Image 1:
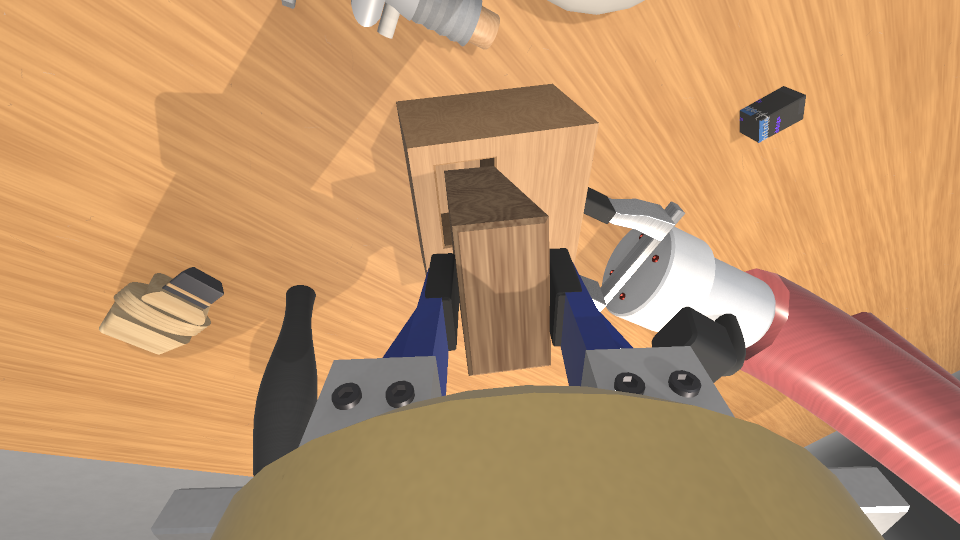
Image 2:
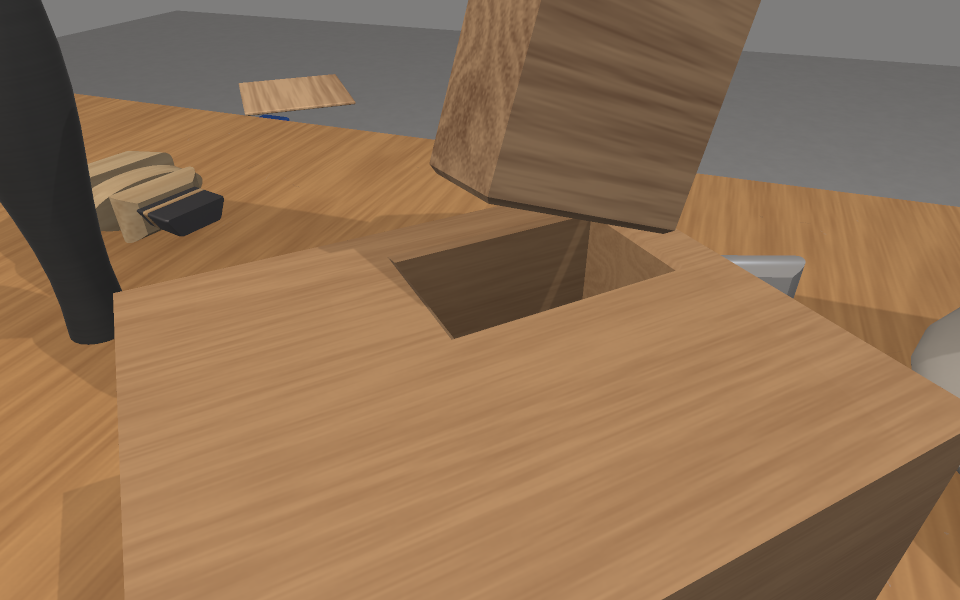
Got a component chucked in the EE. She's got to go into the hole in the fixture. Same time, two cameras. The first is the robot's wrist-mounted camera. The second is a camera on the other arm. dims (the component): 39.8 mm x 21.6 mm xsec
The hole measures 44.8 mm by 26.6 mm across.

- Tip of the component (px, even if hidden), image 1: (472, 212)
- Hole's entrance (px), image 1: (468, 205)
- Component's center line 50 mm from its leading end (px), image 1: (485, 247)
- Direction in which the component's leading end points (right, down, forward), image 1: [-0.10, -0.37, 0.93]
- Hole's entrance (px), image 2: (534, 262)
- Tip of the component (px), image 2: (552, 204)
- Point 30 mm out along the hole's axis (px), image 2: (542, 98)
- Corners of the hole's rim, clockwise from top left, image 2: (394, 258), (591, 209), (677, 266), (454, 334)
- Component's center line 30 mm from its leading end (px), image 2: (606, 26)
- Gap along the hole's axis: 10.9 mm
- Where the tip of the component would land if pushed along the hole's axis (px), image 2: (548, 257)
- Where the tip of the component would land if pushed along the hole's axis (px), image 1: (467, 200)
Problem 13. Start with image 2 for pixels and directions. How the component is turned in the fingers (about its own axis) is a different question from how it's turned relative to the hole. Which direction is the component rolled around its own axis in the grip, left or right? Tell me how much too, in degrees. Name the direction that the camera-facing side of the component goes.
Right, 2°
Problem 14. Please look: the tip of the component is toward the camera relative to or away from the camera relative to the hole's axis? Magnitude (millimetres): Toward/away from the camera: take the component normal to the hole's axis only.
Away, 1.9 mm
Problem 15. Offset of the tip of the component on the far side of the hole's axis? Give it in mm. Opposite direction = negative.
1.9
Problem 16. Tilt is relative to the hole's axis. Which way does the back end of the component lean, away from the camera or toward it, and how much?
Away from the camera, 17 degrees.
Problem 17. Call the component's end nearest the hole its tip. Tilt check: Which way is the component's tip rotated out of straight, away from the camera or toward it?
The tip is rotated 17° toward the camera.
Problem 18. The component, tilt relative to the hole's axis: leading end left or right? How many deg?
Left, 13°
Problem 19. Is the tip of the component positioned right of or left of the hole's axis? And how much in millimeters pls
Right, 2.6 mm
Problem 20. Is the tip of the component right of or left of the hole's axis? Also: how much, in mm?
Right, 2.6 mm
